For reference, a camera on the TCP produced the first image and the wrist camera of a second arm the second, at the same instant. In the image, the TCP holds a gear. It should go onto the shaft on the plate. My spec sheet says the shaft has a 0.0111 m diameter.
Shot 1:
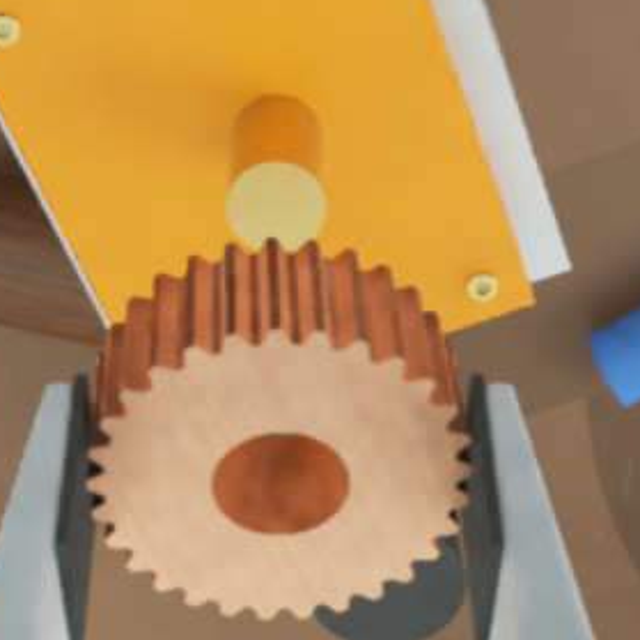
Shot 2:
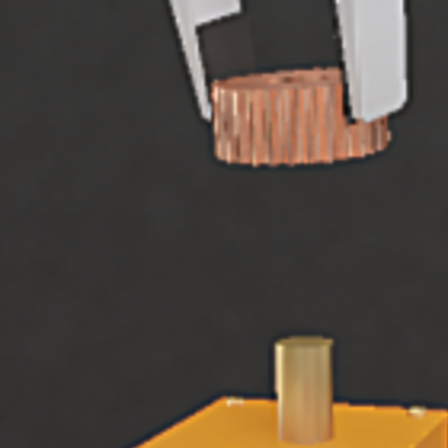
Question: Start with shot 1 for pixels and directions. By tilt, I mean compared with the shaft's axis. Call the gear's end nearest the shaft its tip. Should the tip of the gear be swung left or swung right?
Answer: It should be swung right.
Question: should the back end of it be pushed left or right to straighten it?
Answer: left
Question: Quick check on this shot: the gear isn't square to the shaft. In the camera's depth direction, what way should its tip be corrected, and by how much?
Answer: Away from the camera, 6°
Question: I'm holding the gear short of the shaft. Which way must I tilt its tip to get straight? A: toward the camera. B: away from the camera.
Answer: B
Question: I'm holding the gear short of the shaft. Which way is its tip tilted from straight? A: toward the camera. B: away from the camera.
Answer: A
